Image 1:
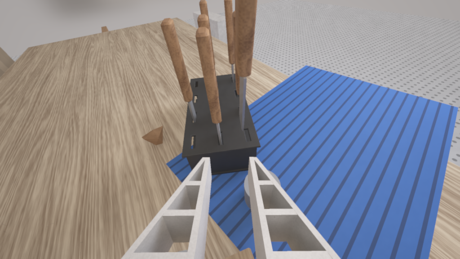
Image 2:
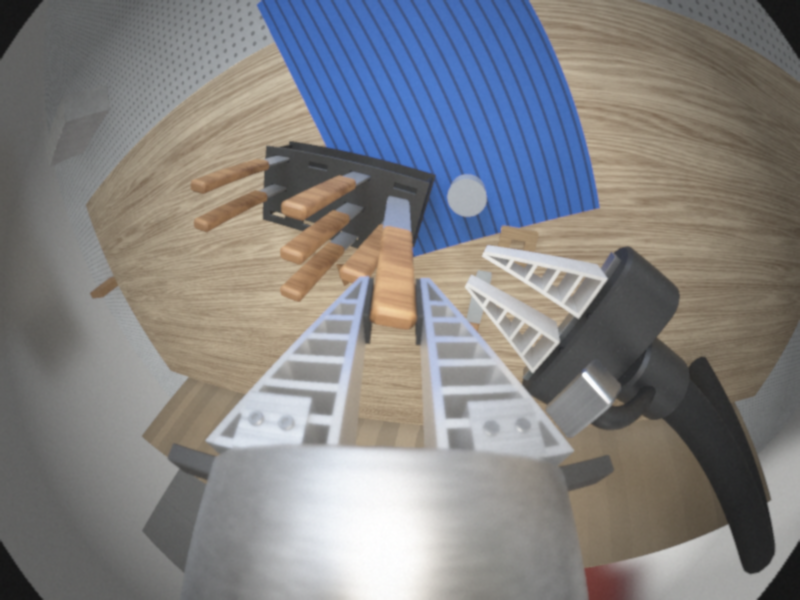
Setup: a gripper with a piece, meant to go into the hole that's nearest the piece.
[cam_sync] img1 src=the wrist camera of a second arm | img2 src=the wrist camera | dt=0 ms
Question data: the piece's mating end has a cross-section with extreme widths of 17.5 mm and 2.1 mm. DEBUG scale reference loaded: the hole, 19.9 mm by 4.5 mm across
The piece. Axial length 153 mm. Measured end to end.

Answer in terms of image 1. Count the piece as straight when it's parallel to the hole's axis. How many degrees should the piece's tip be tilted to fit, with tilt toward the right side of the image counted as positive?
2°
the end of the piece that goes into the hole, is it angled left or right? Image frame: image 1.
left
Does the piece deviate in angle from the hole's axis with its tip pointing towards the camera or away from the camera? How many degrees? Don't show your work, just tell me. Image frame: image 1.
13° away
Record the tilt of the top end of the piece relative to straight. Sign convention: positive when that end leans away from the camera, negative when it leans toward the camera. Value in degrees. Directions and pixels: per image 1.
-13°
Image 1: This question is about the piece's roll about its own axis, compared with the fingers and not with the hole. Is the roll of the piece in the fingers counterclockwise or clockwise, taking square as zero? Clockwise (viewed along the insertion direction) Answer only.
Clockwise
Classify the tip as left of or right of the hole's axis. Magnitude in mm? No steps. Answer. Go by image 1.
6.2 mm left
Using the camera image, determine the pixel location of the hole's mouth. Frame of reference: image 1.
[247, 134]
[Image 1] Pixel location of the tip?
[241, 124]
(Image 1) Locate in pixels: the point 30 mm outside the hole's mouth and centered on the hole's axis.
[247, 114]
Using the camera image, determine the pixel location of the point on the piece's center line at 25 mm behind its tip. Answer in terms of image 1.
[241, 110]
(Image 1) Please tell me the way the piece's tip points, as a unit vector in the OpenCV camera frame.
[0.04, 0.52, 0.85]
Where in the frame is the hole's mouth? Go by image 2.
[405, 188]
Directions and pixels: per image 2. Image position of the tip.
[398, 198]
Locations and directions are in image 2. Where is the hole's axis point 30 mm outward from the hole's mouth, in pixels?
[396, 196]
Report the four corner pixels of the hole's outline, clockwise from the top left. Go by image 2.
[394, 182], [416, 189], [415, 194], [393, 187]
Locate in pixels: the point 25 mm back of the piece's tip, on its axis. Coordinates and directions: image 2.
[397, 208]
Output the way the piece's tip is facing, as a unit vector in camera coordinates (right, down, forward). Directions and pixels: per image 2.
[0.01, -0.61, 0.80]
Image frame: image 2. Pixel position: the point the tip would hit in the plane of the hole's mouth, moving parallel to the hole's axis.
[402, 194]
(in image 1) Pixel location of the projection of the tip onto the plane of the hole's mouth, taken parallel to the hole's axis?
[241, 134]
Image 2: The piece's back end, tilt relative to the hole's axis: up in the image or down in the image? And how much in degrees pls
3° down
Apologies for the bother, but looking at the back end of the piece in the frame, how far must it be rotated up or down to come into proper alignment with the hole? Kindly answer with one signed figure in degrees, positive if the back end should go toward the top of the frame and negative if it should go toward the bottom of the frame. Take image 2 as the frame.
+3°
